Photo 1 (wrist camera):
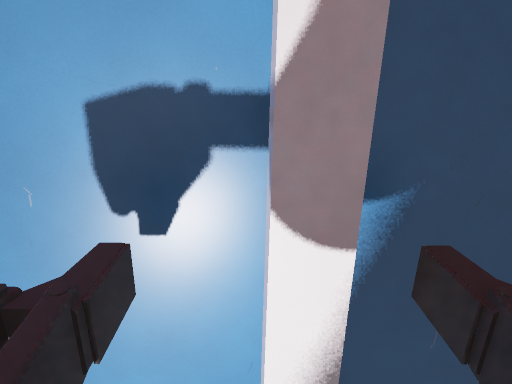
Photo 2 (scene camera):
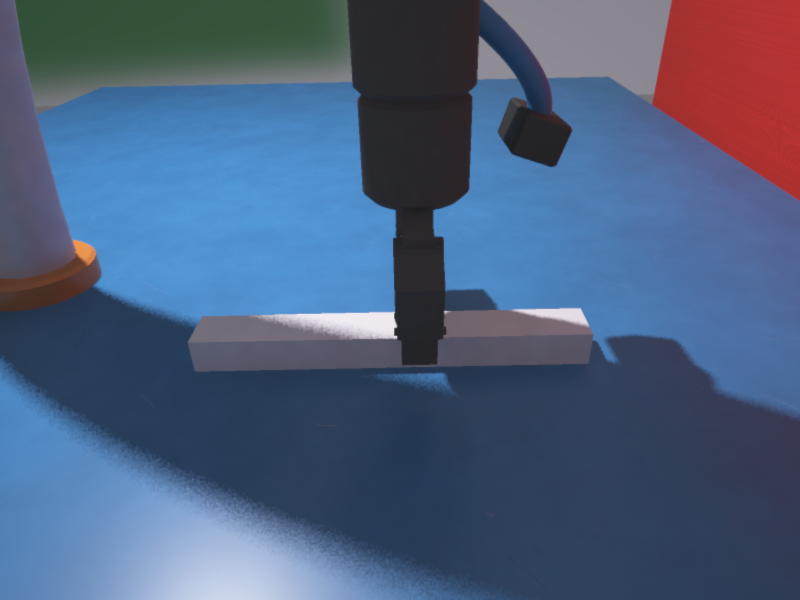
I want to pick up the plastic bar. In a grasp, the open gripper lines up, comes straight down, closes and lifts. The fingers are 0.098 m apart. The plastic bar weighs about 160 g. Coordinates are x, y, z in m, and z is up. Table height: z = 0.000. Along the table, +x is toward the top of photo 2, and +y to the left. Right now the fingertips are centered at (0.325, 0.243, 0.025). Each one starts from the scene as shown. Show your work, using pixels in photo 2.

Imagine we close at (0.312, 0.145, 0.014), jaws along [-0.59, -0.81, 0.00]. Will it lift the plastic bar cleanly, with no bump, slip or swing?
Open fingertips: (501, 310) and (647, 358)
Their height above the table: 0.014 m
Way in: clear.
The fingers overlap it by 0.009 m from their tips.
They meet a corner or a slope.
That's too steep for friction to hold.
Answer: No

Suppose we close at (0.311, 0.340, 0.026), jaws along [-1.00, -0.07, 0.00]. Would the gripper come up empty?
Open fingertips: (274, 286) and (254, 370)
Their height above the table: 0.026 m
Way in: clear.
Between the pads: nothing. They close 0.004 m short of it.
Answer: Yes.

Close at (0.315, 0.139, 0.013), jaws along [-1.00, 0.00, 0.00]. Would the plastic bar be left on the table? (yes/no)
Open fingertips: (559, 293) and (599, 378)
Their height above the table: 0.013 m
Way in: clear.
The fingers overlap it by 0.010 m from their tips.
Width at the pads: 0.030 m
Once gripped, the pads press on it head-on.
Weight: about 160 g
Center of mass: (390, 339), 0.120 m horizontally from the middle of where it's gripped
The pads can hold that.
Answer: no
